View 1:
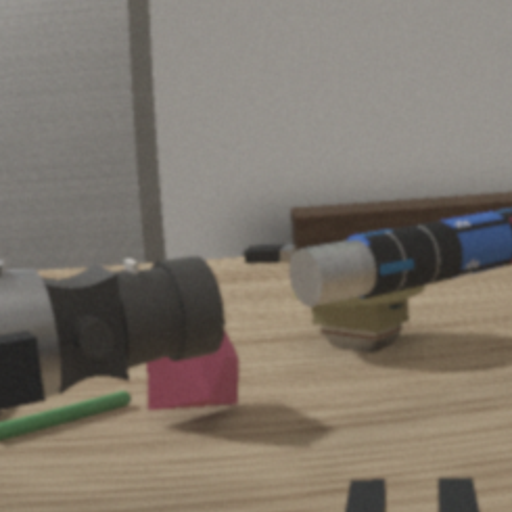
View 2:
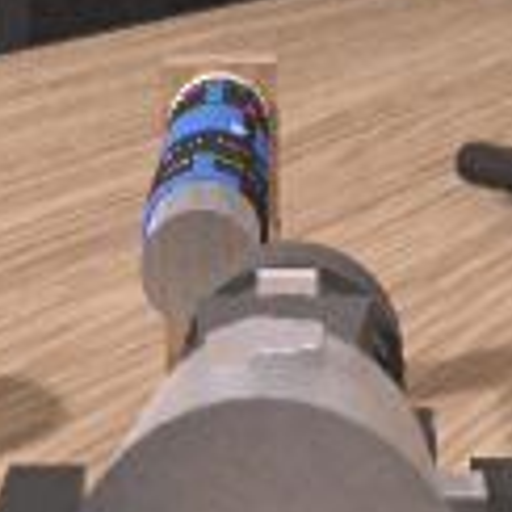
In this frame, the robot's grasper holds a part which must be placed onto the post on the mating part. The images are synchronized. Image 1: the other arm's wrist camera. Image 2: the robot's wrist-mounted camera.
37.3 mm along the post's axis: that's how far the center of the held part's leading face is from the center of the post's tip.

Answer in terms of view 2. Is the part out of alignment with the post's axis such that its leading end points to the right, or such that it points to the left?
Right
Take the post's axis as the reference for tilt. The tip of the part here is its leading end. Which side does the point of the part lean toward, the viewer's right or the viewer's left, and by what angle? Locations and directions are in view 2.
The viewer's right, 3°
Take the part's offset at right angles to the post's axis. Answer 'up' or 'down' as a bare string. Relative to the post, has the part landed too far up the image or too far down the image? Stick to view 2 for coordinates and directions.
up
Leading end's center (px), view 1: (203, 304)
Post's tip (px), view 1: (305, 278)
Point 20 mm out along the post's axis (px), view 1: (241, 290)
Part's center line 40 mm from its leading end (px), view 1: (43, 332)
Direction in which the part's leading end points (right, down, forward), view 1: [0.80, -0.10, 0.59]
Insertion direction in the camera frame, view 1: [0.77, -0.10, 0.63]
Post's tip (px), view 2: (200, 269)
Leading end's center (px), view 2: (294, 347)
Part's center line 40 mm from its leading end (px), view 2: (280, 483)
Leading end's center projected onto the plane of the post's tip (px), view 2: (290, 261)
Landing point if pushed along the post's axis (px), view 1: (330, 280)
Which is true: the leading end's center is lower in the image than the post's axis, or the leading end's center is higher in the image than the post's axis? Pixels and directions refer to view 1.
Lower
